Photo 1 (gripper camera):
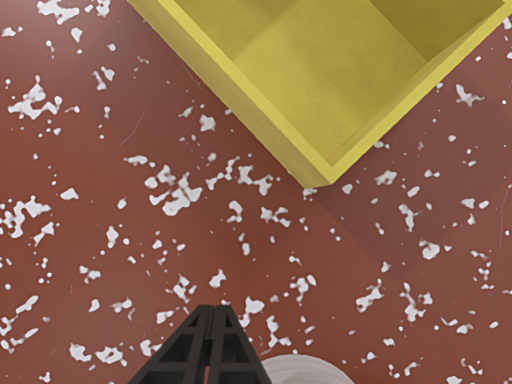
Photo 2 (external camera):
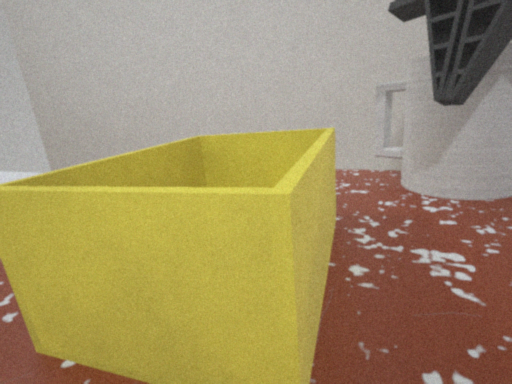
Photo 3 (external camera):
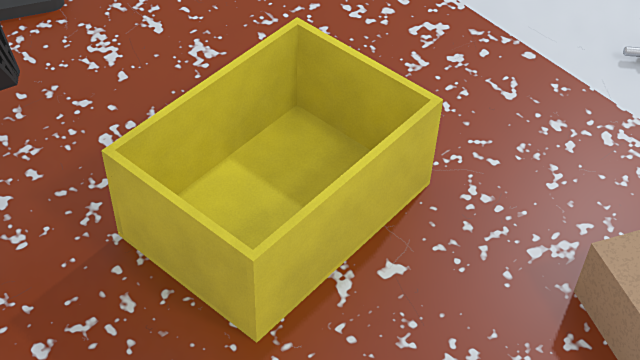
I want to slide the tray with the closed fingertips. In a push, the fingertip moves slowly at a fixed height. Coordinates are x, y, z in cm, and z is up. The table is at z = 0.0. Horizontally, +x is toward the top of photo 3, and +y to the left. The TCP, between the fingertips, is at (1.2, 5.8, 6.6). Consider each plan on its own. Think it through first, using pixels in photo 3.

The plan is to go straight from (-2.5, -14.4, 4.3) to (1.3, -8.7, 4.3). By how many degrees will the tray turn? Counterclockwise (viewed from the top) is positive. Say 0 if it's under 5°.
Center of mass: (278, 177)
Path: (458, 184) to (330, 122)
Looking along the push, its line passes 2.8 cm right of the center of mass.
Pushing on the right turns it counterclockwise.
Answer: 28

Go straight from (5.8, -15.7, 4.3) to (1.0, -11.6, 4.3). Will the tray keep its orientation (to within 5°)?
Center of mass: (278, 177)
Path: (467, 64) to (391, 128)
Looking along the push, its line passes 3.1 cm left of the center of mass.
Pushing on the left turns it clockwise.
Answer: No

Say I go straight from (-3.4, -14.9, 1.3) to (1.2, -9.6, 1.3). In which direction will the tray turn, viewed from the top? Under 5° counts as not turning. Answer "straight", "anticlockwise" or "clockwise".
Center of mass: (278, 177)
Path: (463, 241) to (347, 167)
Looking along the push, its line passes 3.4 cm right of the center of mass.
Pushing on the right turns it counterclockwise.
Answer: anticlockwise

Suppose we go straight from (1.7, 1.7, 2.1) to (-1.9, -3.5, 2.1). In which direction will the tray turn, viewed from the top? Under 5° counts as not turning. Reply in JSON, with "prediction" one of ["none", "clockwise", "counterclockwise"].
Center of mass: (278, 177)
Path: (116, 145) to (217, 202)
Looking along the push, its line passes 2.8 cm right of the center of mass.
Pushing on the right turns it counterclockwise.
Answer: {"prediction": "counterclockwise"}

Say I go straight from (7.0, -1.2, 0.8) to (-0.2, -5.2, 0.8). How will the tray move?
Center of mass: (278, 177)
Path: (187, 93) to (255, 194)
Looking along the push, its line passes 0.9 cm right of the center of mass.
Pushing on the right turns it counterclockwise.
Answer: It slides, and turns counterclockwise by about 20° (seen from above).

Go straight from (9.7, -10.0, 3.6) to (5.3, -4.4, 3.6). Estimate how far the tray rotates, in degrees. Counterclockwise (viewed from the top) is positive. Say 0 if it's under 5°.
Center of mass: (278, 177)
Path: (352, 24) to (244, 76)
Looking along the push, its line passes 5.6 cm right of the center of mass.
Pushing on the right turns it counterclockwise.
Answer: 29
